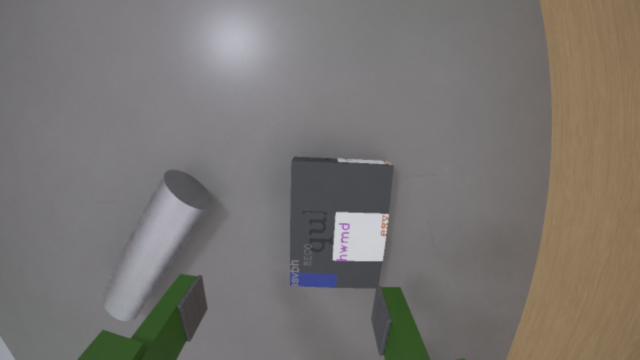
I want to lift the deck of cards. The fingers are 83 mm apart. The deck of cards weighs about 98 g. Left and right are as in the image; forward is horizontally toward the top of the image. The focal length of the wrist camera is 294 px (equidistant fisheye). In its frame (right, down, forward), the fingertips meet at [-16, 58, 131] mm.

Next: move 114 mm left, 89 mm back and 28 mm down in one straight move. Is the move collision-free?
Yes.
